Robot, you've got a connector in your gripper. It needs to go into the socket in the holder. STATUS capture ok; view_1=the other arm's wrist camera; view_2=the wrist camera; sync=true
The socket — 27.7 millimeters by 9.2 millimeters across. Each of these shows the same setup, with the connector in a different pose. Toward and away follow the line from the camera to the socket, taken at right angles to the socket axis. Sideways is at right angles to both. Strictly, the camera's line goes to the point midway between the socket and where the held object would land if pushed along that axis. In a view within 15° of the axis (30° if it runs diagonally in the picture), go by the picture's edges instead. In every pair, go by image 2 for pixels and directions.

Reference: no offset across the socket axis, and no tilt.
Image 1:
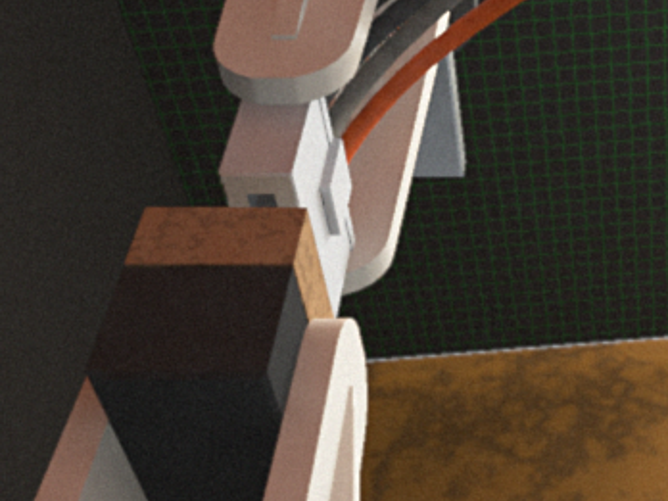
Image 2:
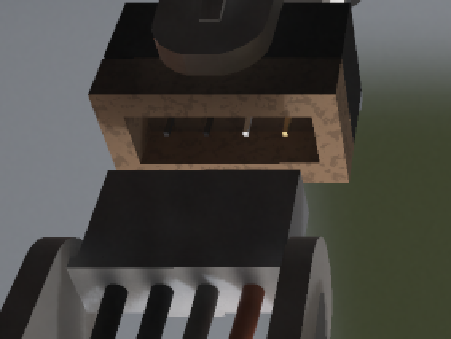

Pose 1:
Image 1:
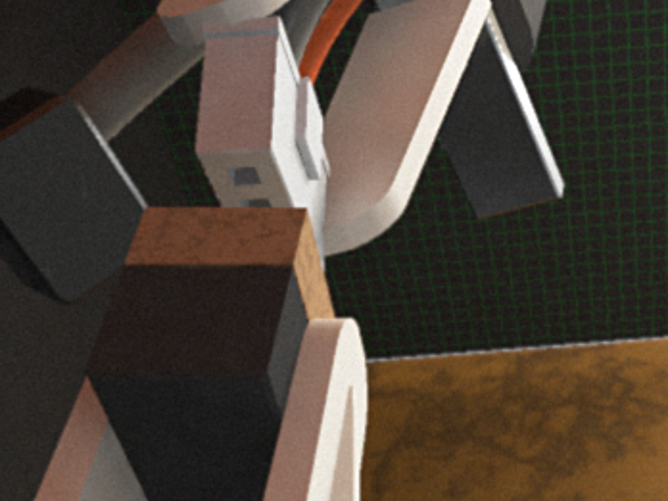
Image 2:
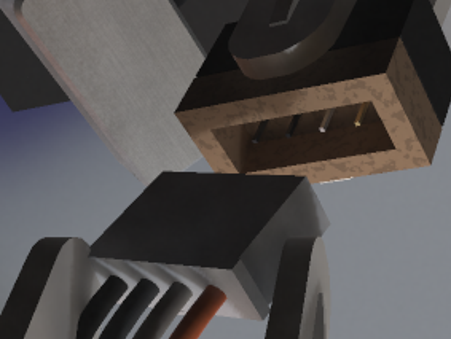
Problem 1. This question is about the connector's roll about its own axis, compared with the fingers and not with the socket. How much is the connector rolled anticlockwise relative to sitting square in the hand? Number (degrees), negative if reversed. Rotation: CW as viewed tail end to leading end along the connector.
18
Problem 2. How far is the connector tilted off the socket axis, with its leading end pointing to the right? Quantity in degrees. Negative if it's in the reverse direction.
13
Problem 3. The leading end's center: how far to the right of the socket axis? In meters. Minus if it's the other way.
-0.0040
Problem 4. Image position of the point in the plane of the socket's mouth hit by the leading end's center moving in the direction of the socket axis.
(273, 137)

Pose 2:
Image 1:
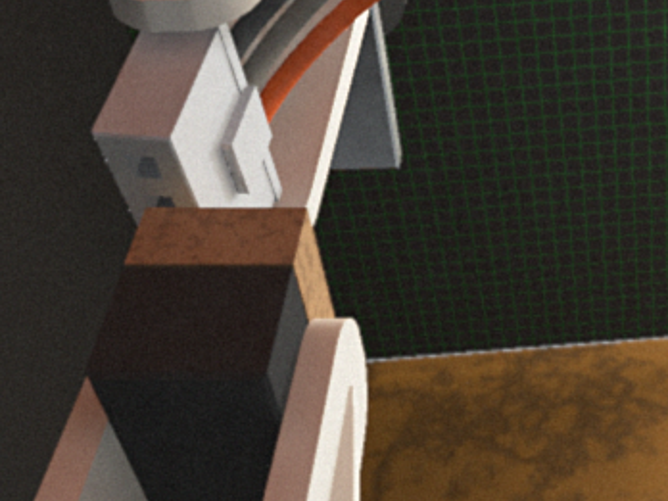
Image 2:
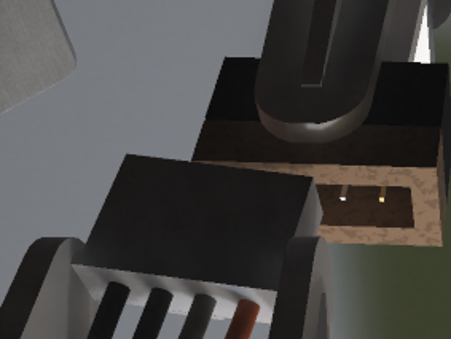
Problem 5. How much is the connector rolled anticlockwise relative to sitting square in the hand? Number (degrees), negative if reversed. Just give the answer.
1
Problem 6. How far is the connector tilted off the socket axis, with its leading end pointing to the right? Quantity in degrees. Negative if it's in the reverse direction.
4
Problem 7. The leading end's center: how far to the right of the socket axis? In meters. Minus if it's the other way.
-0.0139
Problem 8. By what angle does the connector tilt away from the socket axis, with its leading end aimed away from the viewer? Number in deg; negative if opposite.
-8
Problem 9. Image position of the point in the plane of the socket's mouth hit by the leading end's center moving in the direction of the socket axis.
(233, 161)

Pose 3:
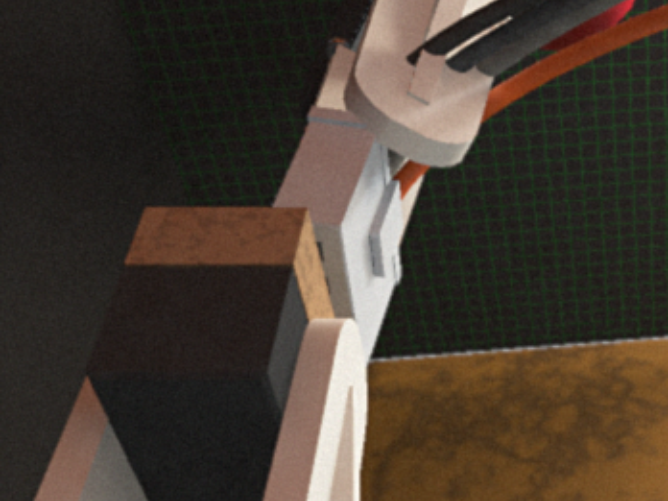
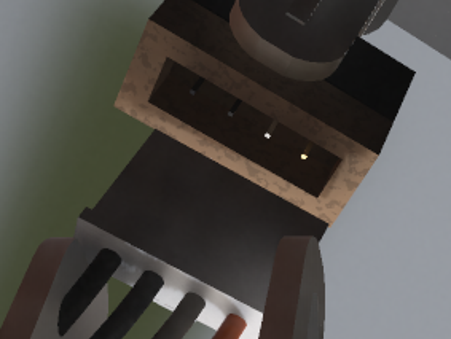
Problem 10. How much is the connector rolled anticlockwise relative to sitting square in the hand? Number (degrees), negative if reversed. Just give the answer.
-27
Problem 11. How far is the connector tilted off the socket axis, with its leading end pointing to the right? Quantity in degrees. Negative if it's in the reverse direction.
2
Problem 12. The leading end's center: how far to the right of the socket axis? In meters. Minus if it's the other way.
0.0035
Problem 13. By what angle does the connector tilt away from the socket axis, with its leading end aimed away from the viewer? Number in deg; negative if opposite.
-8
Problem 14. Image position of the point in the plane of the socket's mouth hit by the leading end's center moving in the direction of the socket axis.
(254, 164)

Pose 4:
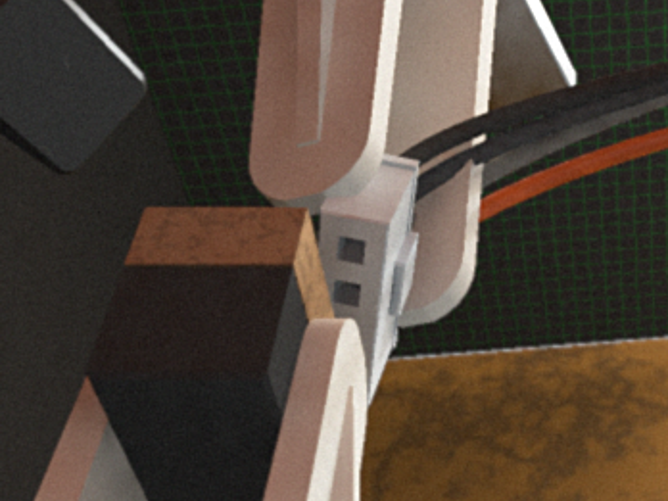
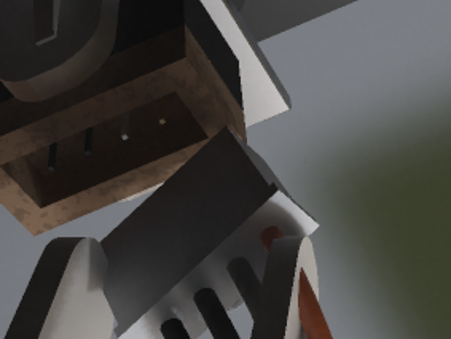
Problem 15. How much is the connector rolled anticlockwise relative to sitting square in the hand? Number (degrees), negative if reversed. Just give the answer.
31
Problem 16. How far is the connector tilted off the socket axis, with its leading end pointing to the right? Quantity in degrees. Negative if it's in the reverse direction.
-16
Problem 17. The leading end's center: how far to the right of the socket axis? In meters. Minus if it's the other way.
0.0096
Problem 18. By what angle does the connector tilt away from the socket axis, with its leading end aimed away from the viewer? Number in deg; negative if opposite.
8
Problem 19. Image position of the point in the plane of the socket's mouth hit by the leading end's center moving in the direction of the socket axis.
(175, 169)
